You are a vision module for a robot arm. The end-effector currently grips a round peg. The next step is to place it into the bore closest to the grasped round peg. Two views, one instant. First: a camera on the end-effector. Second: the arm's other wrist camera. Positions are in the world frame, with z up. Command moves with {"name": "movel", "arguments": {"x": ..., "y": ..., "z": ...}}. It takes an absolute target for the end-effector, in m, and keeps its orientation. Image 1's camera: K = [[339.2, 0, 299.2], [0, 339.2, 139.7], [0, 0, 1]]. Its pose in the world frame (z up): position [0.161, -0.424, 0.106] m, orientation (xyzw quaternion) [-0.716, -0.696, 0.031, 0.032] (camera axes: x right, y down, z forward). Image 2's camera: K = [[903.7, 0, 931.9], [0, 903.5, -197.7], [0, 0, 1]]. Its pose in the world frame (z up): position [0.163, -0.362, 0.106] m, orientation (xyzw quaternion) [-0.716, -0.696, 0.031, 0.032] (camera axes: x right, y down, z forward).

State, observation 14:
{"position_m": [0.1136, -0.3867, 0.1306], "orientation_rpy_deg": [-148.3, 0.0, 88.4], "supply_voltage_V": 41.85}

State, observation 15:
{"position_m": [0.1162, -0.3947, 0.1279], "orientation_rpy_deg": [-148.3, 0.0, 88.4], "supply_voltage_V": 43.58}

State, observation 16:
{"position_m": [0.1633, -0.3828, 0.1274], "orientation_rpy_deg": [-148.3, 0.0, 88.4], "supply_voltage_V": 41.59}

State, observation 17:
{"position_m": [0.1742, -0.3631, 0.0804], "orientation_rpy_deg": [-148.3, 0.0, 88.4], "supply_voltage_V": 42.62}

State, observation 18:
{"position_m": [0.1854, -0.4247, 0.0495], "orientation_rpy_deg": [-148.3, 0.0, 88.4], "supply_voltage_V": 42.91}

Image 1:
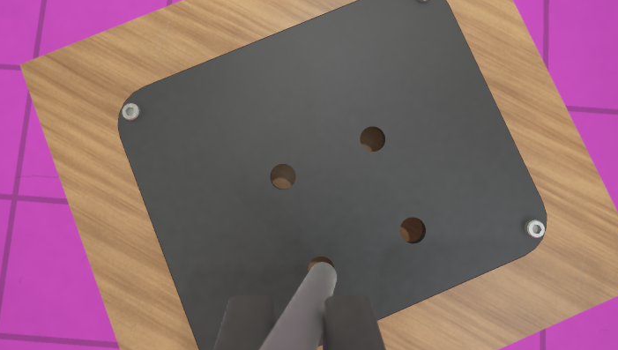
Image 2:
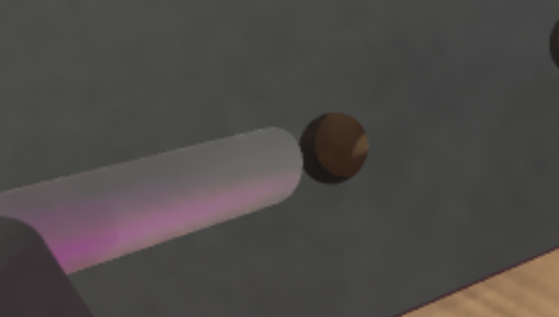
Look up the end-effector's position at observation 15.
[0.1162, -0.3947, 0.1279]
